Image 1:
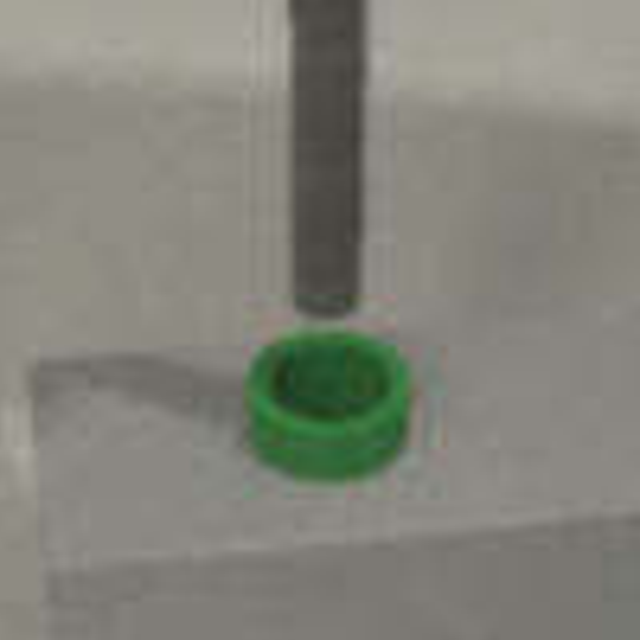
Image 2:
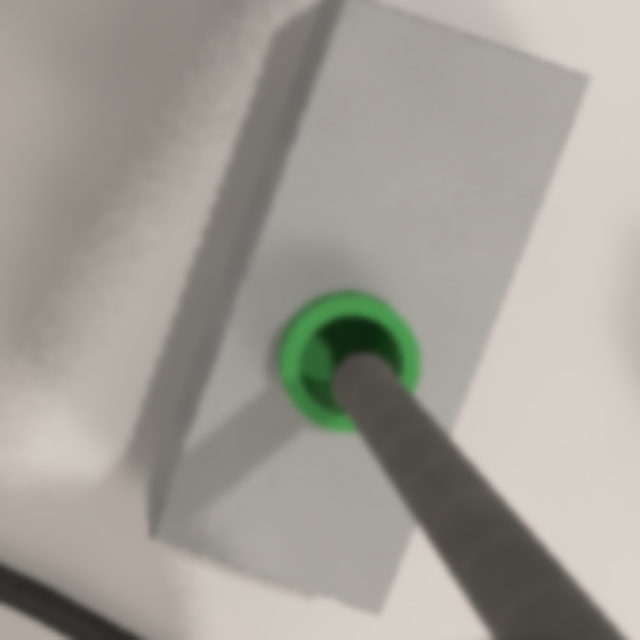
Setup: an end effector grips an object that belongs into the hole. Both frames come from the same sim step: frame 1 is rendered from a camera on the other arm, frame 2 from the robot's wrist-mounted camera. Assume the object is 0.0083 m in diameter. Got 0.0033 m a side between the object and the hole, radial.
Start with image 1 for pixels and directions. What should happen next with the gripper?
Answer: It's lined up and straight, so guide it straight in.
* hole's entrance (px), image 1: (329, 381)
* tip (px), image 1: (326, 298)
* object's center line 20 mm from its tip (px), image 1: (327, 159)
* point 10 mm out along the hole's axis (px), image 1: (329, 317)
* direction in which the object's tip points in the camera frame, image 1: [-0.04, 0.73, 0.68]
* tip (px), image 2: (362, 384)
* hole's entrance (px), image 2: (351, 365)
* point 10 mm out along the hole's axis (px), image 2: (359, 377)
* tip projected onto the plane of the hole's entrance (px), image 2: (351, 368)
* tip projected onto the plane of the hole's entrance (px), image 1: (326, 382)
